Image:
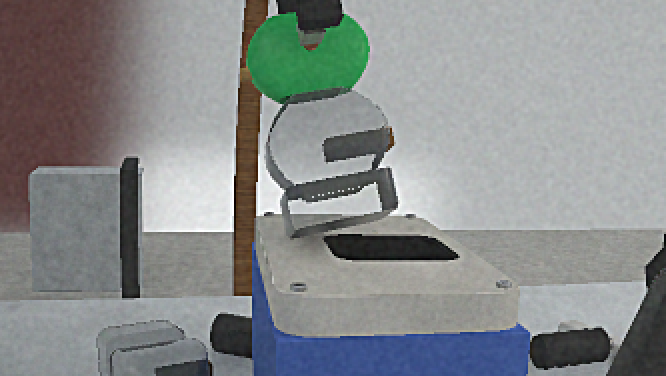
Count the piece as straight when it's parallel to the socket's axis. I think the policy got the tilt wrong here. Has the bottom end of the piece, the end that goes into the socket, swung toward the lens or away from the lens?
toward

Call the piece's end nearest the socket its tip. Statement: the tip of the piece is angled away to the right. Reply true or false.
true

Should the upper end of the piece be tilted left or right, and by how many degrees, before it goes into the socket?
Right, 15 degrees

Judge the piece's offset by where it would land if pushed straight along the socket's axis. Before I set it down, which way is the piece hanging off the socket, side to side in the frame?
Left
